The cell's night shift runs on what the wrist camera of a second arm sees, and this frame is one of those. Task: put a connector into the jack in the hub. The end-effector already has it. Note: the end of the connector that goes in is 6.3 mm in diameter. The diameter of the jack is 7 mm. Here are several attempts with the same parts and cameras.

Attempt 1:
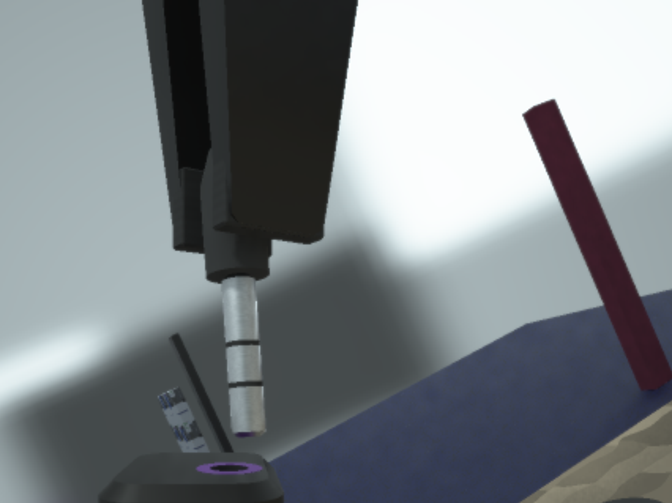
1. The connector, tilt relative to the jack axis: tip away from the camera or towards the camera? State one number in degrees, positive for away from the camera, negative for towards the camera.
-5

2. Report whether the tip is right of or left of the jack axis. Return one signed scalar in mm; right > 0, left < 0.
+3.7

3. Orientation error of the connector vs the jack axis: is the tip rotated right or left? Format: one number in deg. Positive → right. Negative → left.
+4

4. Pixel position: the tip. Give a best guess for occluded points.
x=249, y=436

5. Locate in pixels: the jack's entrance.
x=229, y=468

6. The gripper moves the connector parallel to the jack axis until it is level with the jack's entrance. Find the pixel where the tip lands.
x=249, y=465

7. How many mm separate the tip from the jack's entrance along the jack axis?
5.3 mm

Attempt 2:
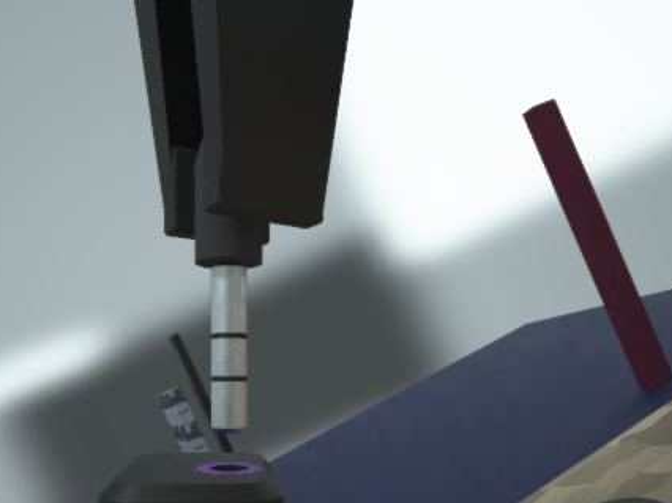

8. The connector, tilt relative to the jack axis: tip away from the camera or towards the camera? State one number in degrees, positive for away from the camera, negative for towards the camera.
0

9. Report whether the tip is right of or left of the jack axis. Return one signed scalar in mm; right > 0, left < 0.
0.0

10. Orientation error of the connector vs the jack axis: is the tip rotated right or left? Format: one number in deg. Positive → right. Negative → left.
0

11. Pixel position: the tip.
x=229, y=432

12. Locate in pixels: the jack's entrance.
x=229, y=468

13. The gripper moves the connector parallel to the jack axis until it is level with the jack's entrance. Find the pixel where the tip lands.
x=229, y=468

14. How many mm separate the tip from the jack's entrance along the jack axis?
6.5 mm

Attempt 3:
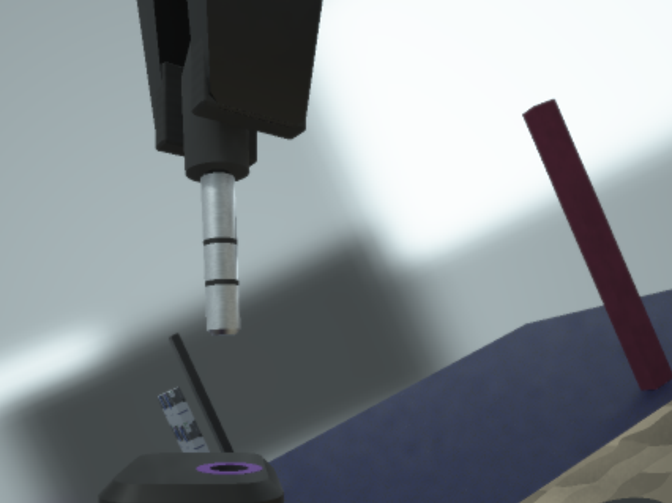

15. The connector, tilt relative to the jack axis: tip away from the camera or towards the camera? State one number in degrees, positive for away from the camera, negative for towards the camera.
+1

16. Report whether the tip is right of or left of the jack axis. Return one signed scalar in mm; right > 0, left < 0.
-0.9

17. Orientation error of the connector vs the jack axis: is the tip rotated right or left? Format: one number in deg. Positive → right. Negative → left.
+2

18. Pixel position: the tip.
x=223, y=335

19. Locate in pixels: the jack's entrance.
x=229, y=468

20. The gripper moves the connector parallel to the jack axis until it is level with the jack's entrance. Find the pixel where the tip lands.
x=224, y=463

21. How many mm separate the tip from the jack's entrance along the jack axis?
24.1 mm

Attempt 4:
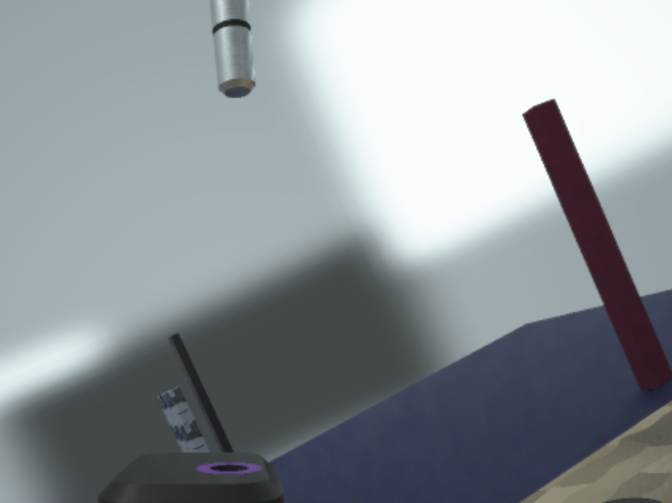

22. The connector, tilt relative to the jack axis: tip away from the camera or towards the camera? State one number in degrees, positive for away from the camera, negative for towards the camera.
+5

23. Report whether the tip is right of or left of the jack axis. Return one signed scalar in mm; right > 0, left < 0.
+1.6

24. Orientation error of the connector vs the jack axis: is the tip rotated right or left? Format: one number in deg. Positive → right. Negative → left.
+6

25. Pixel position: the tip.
x=237, y=92

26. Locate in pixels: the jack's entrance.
x=229, y=468

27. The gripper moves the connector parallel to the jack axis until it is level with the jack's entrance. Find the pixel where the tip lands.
x=238, y=473

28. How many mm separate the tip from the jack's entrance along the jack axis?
64.1 mm

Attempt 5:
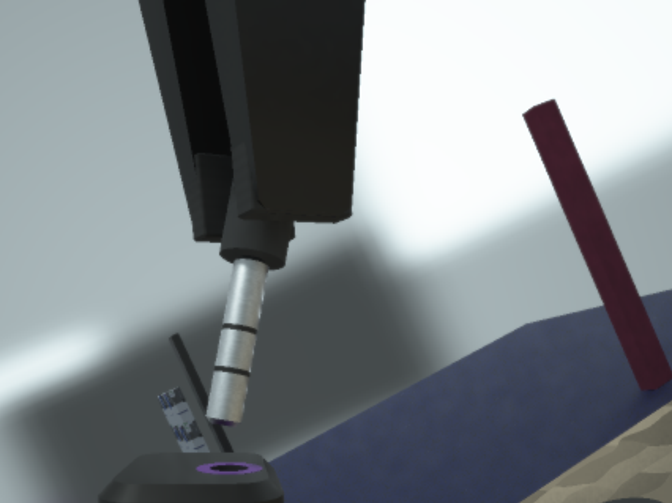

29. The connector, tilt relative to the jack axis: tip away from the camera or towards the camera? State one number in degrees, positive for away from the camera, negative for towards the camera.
-4

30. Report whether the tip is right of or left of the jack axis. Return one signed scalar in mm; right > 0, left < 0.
-1.1

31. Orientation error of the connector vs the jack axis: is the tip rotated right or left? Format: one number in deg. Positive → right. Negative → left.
-10

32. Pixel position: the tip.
x=222, y=424

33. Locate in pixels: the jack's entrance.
x=229, y=468

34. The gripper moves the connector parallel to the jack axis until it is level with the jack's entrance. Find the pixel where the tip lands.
x=222, y=469

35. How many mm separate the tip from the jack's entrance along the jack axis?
7.9 mm

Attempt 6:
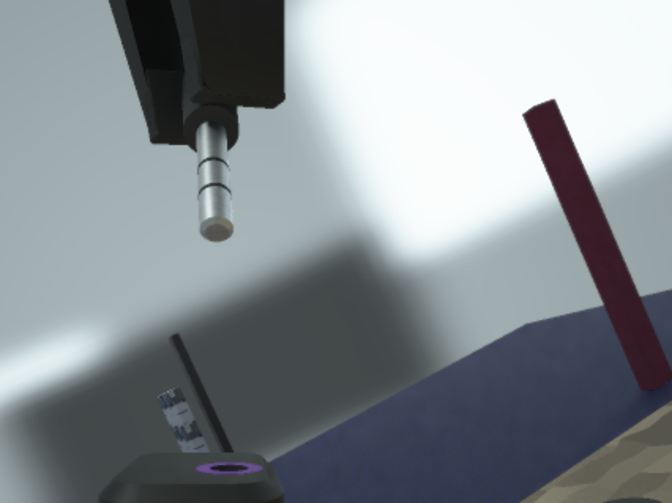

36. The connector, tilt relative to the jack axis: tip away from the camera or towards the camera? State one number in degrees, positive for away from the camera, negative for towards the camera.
-32

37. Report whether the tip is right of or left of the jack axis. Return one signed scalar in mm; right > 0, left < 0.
-2.1

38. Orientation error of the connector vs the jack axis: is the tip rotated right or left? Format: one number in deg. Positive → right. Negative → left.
+3

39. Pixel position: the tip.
x=216, y=233

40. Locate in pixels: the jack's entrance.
x=229, y=468

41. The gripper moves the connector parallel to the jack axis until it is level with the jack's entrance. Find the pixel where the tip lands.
x=217, y=464

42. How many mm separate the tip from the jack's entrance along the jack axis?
42.7 mm

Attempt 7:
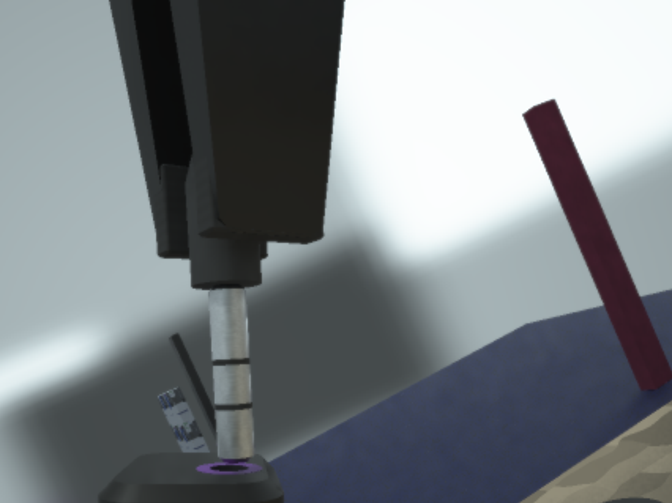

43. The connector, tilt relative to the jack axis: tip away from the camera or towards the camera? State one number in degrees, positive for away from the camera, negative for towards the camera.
+2

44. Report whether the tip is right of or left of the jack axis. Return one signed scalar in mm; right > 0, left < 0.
+1.3

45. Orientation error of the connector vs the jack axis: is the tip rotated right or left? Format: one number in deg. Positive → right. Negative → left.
+3

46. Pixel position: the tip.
x=236, y=460

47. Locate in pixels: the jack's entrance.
x=229, y=468

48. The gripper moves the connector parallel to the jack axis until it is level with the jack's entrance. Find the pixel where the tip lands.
x=236, y=471

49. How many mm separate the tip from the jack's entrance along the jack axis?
1.9 mm

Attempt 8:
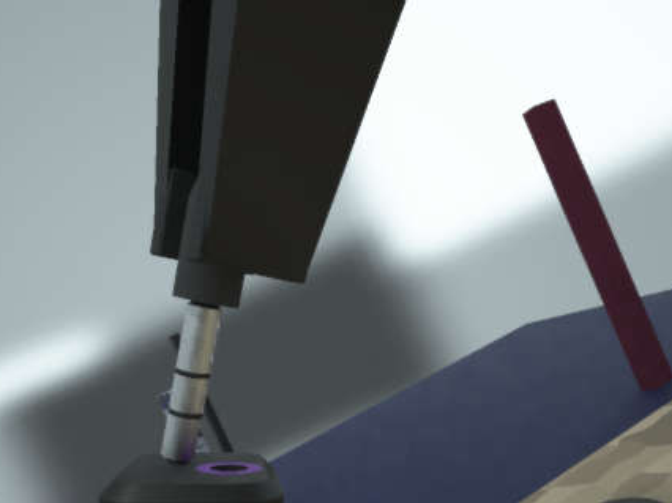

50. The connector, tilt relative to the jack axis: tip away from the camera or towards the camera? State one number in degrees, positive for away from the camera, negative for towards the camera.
+10

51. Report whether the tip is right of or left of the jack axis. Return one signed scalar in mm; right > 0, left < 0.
-9.5

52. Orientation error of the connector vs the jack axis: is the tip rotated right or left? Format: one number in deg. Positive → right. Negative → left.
-10

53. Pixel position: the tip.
x=177, y=459

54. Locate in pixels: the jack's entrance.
x=229, y=468

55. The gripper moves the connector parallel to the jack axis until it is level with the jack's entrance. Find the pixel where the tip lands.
x=177, y=463

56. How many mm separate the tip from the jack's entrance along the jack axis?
0.7 mm
